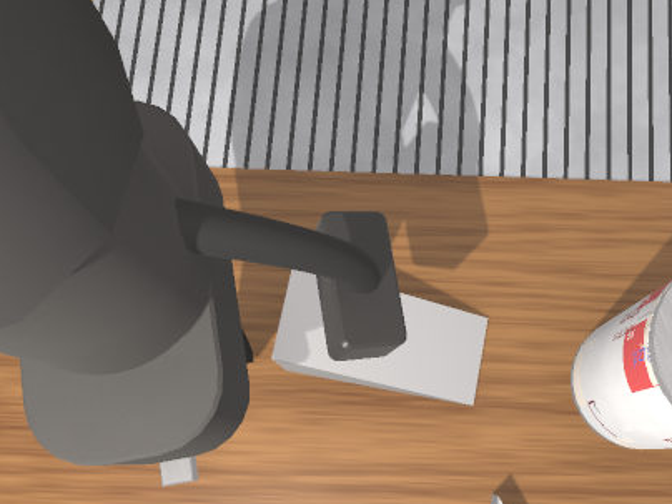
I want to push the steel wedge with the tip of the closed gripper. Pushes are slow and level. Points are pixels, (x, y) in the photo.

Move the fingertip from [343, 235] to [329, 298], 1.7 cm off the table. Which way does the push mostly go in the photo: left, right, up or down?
down

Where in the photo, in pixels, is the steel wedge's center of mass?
[359, 334]

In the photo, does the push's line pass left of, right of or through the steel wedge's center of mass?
Left of it

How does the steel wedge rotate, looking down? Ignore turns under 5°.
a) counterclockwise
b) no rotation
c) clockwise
a
